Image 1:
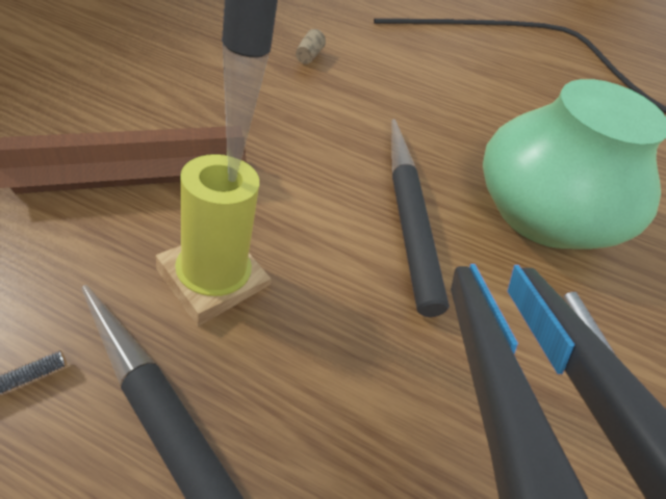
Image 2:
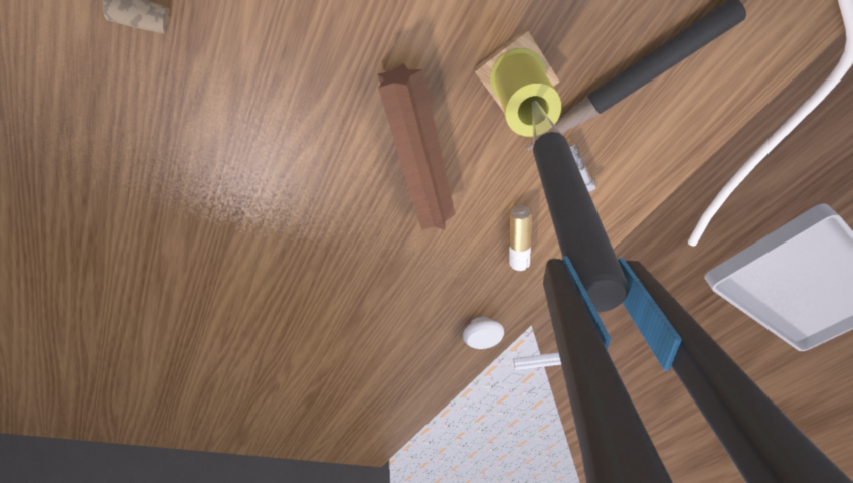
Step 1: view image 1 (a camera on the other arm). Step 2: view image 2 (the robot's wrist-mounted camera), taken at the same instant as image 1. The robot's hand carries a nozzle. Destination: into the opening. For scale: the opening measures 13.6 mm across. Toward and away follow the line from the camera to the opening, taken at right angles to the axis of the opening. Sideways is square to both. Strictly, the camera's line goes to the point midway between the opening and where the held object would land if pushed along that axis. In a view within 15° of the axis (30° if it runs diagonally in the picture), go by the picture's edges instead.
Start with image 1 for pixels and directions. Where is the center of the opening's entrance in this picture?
[221, 178]
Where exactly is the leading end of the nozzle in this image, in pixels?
[232, 179]
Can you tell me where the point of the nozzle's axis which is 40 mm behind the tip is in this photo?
[245, 54]
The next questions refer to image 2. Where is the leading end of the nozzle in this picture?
[534, 103]
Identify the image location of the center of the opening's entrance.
[533, 110]
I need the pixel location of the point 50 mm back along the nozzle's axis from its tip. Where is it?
[553, 158]
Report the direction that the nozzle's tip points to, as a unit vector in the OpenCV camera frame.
[0.05, -0.61, 0.79]
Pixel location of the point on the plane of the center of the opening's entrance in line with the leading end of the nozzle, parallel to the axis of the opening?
[534, 103]
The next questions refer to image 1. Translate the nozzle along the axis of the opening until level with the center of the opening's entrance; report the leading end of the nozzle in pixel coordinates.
[232, 180]
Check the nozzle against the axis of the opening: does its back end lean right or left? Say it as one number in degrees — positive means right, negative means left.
0
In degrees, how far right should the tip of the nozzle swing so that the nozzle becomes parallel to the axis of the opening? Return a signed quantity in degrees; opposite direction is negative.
0
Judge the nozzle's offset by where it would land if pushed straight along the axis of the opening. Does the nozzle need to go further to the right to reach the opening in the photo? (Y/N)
N
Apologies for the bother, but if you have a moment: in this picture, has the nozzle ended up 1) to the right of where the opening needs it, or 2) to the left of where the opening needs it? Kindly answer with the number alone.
1
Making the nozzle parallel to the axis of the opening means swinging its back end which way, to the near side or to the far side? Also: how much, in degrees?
near side, 3 degrees
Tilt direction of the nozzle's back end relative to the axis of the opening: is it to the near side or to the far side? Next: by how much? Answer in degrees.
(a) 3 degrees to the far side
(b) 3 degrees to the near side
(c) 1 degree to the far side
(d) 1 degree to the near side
a
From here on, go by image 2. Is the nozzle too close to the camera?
Yes.
